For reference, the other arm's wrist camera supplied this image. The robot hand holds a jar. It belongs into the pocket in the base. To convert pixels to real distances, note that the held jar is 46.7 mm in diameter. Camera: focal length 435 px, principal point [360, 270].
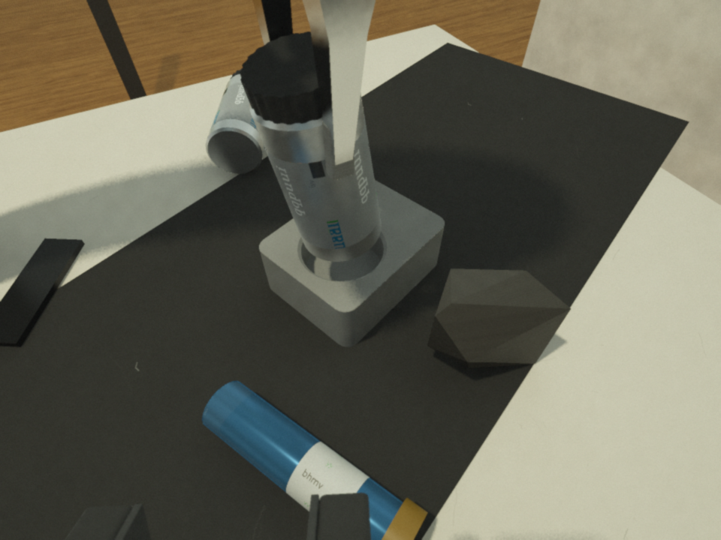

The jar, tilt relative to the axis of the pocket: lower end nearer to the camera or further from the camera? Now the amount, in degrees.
further, 5°
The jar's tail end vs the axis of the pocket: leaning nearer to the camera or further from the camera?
nearer
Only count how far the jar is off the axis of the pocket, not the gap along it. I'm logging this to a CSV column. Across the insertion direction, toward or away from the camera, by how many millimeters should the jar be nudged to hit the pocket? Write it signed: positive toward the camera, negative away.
-7.3
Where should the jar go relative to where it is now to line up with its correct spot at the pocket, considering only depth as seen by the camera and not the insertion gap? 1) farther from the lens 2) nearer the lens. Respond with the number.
1
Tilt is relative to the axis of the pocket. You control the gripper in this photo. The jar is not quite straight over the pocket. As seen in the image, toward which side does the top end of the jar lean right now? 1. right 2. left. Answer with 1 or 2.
2
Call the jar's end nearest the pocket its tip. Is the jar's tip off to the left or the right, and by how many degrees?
The right, 8°
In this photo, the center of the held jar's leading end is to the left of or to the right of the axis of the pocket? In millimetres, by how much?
right, 0.4 mm
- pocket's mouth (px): [342, 246]
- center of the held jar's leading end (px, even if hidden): [341, 230]
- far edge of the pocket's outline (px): [340, 217]
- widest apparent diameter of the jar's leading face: 73 px
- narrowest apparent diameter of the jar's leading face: 55 px
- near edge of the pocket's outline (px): [344, 279]
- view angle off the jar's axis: 41°
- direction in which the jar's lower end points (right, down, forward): [0.14, 0.56, 0.82]
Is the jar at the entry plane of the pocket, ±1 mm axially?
no
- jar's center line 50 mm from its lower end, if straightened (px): [337, 160]
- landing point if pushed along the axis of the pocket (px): [343, 255]
